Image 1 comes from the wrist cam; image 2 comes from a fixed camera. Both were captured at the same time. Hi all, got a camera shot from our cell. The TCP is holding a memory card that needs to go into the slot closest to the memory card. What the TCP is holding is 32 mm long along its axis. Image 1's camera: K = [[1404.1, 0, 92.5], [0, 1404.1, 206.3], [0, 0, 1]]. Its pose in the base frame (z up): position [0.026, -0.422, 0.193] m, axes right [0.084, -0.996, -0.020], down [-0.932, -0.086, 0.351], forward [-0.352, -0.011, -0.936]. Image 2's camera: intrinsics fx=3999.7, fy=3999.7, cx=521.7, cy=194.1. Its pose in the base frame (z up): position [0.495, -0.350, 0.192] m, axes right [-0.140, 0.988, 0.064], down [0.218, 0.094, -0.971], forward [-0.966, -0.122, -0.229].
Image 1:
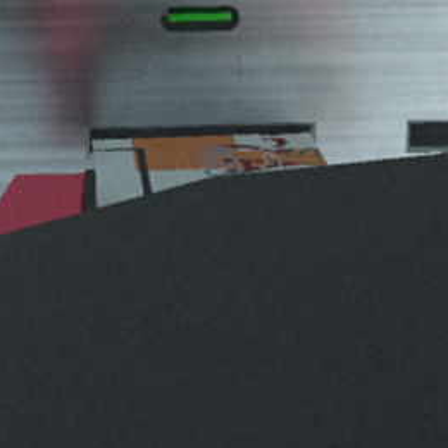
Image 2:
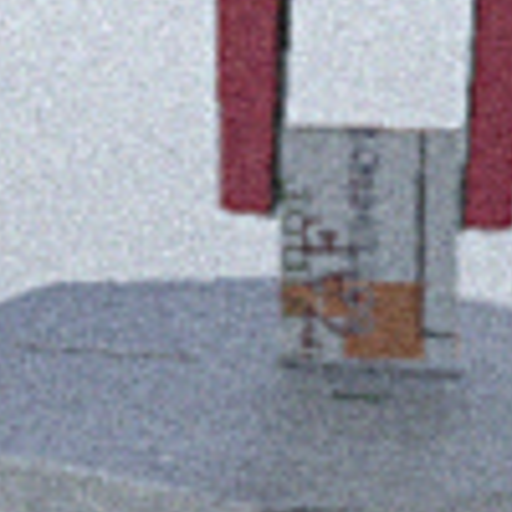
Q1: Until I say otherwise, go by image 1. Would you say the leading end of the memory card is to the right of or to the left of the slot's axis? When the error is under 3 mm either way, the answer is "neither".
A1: neither
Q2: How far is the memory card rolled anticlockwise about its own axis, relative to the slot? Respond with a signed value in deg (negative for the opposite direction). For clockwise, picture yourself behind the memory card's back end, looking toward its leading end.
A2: 0
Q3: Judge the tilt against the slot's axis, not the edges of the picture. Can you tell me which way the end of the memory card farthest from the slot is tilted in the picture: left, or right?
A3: Right
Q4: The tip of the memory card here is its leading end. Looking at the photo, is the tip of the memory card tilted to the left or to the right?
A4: To the left.
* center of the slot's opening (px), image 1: (200, 140)
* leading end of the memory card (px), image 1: (201, 145)
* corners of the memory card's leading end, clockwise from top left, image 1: (92, 139), (309, 132), (309, 150), (92, 157)
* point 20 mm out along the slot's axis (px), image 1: (210, 203)
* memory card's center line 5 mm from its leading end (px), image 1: (205, 159)
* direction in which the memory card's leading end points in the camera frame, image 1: [-0.02, -0.35, 0.94]
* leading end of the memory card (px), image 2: (368, 358)
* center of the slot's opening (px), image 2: (367, 369)
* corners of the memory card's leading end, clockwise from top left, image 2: (280, 353), (456, 358), (456, 362), (279, 357)
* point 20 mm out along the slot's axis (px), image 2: (375, 226)
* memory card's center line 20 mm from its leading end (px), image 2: (369, 214)
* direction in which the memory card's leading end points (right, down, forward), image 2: [-0.02, 0.97, 0.23]
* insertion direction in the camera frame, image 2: [-0.06, 0.97, 0.23]
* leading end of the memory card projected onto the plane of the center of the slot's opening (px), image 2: (367, 368)
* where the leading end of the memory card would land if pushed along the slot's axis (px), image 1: (200, 140)
